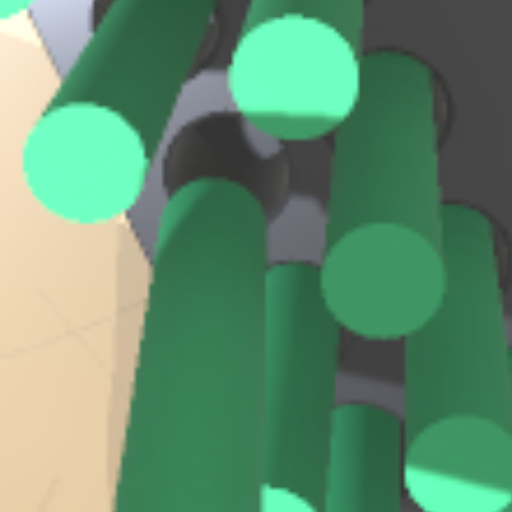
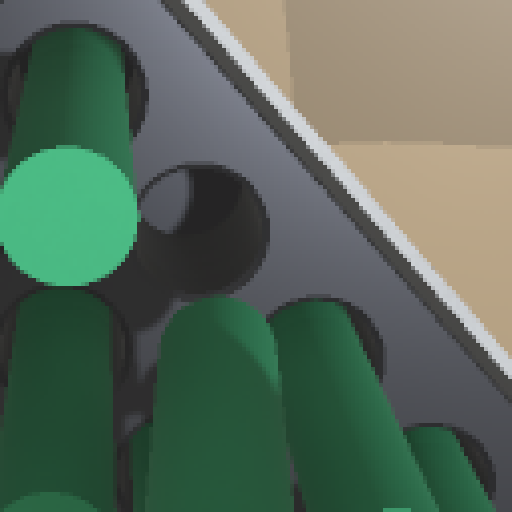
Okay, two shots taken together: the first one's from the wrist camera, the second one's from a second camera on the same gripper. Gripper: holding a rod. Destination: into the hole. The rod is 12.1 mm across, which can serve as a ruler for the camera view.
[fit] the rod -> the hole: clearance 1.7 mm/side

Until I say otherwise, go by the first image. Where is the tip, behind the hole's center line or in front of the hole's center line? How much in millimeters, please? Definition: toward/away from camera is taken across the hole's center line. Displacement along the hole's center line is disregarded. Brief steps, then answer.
The first image: tip at (213, 229), hole at (228, 174)
The second image: tip at (217, 353), hole at (198, 233)
Let g be the gap along the axis, d the offset away from the first image's camera, and s the offset to the right in the first image
s ≈ 0.0 mm
In the first image it looks 6.4 mm out along the axis: 0.32 g + 0.95 d = 6.4
In the second image it looks 12.4 mm out along the axis: 0.25 g - 0.95 d - 0.17 s = 12.4
Solving: g = 33.0 mm, d = -4.4 mm
So: 4.4 mm in front
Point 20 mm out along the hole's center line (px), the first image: (214, 225)
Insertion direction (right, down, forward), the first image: [0.10, -0.43, 0.90]
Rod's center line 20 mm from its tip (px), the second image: (218, 420)
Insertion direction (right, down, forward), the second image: [0.01, -0.34, 0.94]
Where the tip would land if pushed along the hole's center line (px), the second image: (199, 268)
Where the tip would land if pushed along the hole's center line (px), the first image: (236, 143)
